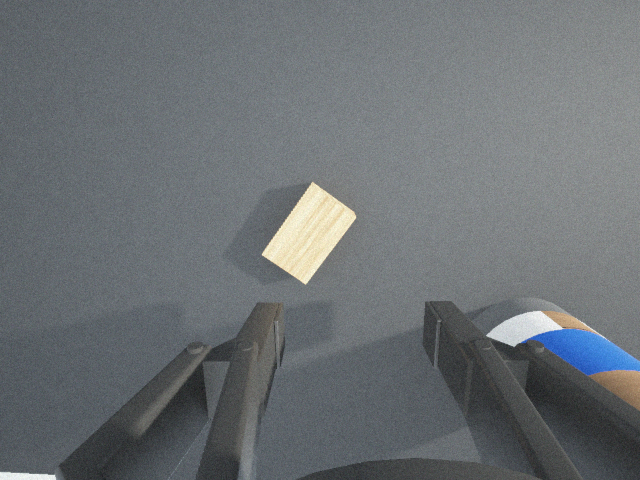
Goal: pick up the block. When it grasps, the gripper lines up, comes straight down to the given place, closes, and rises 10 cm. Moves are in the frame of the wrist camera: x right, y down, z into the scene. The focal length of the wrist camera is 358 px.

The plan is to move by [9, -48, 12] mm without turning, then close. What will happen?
A finger hits the block on the way in.

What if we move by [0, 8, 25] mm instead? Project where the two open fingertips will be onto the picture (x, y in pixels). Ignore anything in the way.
[289, 329] and [407, 328]

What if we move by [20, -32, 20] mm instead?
[332, 244] and [455, 243]
